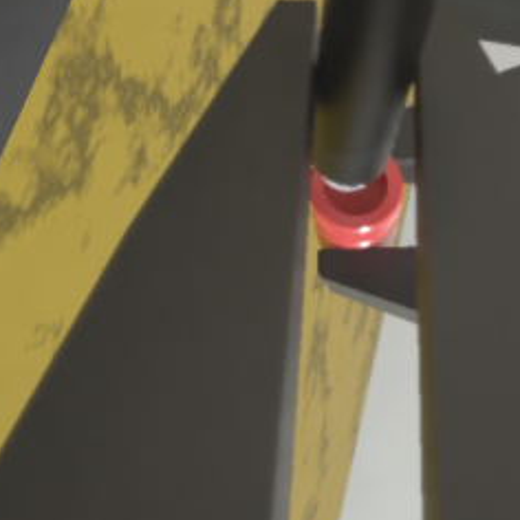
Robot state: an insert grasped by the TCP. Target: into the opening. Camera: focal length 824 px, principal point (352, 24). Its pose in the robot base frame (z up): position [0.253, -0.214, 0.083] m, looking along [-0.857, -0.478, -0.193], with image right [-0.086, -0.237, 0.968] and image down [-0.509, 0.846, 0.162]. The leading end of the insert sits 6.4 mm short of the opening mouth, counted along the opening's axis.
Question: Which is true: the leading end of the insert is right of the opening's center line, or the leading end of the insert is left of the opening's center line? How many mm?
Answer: left, 1.4 mm
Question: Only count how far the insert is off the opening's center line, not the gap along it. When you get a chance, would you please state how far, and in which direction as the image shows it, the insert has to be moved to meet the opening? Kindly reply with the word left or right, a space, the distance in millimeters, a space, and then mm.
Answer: right 1.4 mm
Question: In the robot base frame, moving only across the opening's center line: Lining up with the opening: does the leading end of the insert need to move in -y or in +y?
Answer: +y
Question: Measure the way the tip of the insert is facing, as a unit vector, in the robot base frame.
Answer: [-0.99, 0.07, -0.16]
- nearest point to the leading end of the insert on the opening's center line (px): (356, 170)
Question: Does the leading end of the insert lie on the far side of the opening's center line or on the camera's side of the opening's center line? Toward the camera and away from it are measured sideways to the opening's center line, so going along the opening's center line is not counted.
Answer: far side
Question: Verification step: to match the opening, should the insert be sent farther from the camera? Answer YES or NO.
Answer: NO
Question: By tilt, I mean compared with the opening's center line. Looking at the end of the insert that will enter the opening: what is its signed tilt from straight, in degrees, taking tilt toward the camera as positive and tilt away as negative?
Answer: 3°
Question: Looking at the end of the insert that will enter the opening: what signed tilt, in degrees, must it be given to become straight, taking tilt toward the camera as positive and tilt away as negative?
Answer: -3°
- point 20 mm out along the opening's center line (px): (356, 136)
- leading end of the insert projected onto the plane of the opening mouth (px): (347, 178)
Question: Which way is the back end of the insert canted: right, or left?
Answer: It's canted right.
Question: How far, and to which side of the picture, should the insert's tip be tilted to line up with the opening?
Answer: 5° to the right
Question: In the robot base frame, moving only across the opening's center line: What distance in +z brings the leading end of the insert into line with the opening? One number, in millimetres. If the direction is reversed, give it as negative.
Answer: +1.6
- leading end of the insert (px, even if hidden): (346, 164)
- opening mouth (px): (356, 184)
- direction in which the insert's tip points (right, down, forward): [-0.08, 0.54, 0.84]
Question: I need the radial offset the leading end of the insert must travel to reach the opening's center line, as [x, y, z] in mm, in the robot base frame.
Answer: [-0.1, 0.7, 1.6]
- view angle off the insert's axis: 23 degrees
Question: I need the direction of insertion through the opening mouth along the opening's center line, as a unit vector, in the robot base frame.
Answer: [-1.00, 0.00, -0.08]
